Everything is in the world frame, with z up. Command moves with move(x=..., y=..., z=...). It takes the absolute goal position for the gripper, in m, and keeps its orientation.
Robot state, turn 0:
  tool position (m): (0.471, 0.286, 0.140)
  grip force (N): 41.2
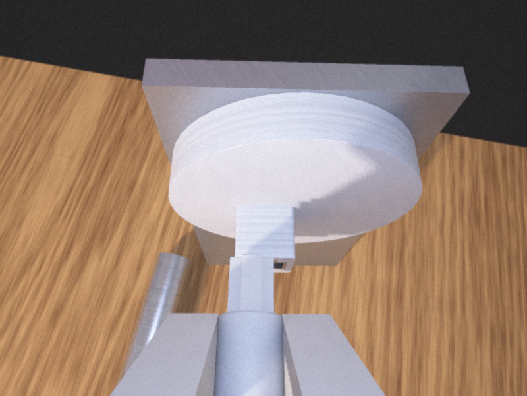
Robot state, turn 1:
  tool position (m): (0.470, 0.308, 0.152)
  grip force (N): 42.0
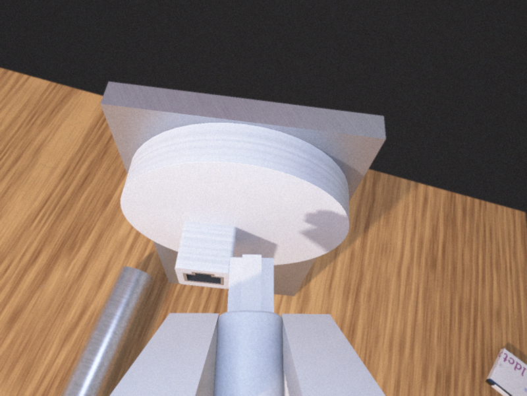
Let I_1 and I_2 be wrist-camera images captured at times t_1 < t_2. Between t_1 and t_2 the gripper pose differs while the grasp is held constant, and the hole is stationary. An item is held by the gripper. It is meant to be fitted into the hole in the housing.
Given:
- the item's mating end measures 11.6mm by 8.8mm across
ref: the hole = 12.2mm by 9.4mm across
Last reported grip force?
42.0 N
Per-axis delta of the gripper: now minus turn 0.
(-0.001, 0.022, 0.012)
